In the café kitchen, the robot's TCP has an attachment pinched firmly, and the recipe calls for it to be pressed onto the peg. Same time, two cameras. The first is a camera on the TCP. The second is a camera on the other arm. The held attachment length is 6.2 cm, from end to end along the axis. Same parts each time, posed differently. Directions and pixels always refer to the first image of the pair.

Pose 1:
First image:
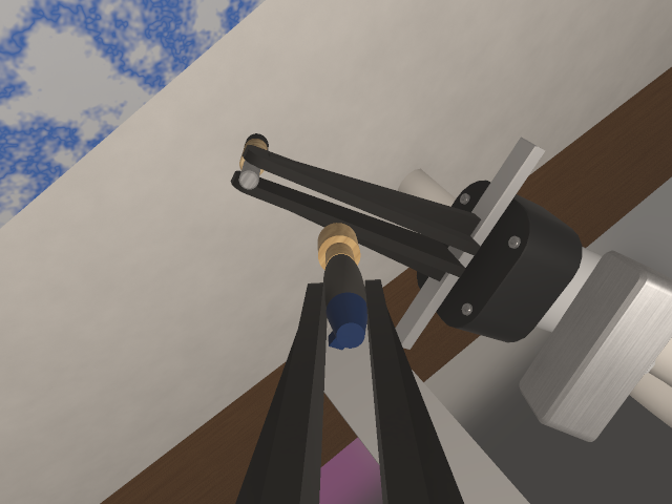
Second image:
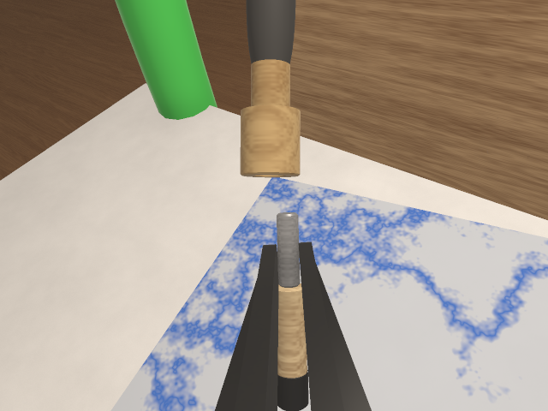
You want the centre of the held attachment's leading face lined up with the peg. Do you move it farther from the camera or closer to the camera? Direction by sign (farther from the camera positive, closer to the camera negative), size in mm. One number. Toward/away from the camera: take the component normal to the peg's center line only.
-18.0
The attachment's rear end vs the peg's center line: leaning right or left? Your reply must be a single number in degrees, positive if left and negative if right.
3

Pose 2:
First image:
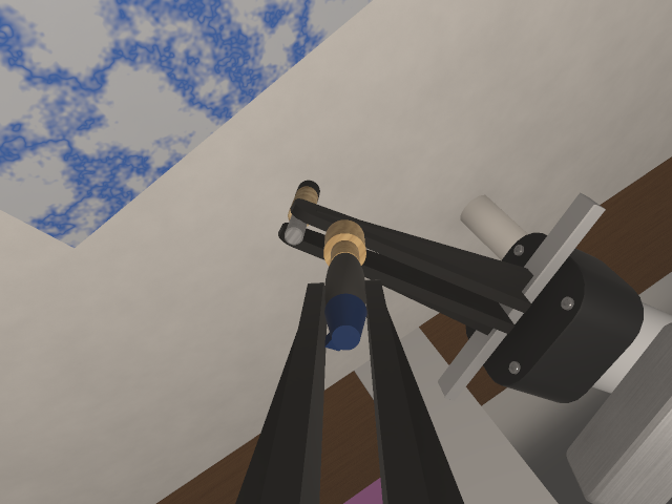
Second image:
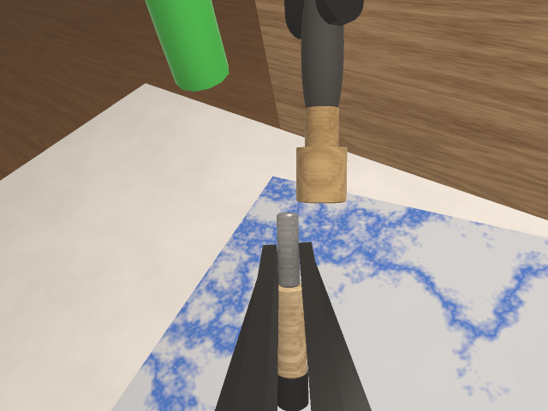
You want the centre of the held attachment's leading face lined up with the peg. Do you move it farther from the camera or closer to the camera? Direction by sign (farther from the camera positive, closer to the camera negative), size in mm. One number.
4.5
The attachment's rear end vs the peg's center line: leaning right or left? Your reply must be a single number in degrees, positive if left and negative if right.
-1
